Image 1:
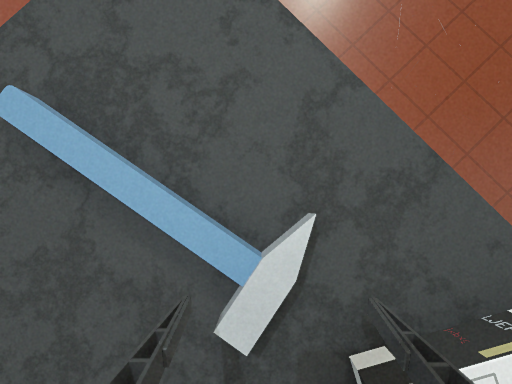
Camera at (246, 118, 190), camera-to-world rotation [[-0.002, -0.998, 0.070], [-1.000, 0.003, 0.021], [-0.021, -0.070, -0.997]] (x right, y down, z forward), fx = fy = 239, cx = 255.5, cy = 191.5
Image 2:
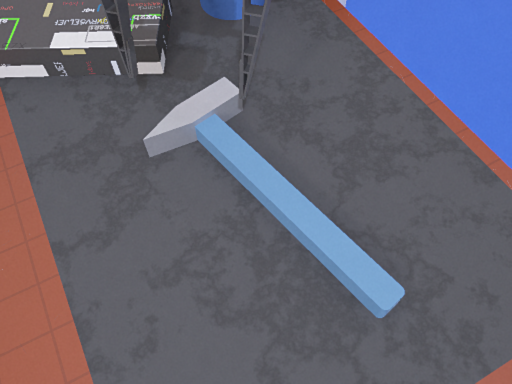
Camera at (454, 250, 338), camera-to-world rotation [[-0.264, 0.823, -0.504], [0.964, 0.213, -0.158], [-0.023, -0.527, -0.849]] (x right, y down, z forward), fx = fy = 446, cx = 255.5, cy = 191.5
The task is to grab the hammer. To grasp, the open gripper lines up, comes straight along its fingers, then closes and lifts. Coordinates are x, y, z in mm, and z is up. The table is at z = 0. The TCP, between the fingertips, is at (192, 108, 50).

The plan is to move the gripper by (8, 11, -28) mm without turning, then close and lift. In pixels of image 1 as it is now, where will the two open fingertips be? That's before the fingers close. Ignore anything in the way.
(188, 275) and (332, 276)

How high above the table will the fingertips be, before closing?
22 mm

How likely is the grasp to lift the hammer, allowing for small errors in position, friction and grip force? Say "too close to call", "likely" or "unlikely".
too close to call
